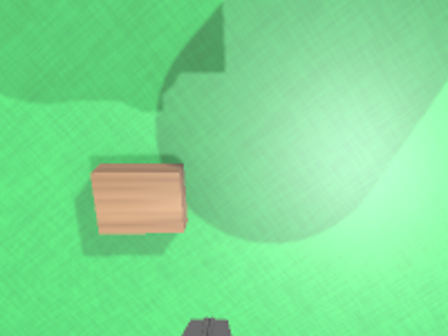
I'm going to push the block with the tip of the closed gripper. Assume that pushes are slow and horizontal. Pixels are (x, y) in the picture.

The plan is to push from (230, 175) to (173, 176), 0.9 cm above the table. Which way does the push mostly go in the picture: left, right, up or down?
left

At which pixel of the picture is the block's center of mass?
(141, 198)

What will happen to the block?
It slides, and turns counterclockwise by about 10° (seen from above).
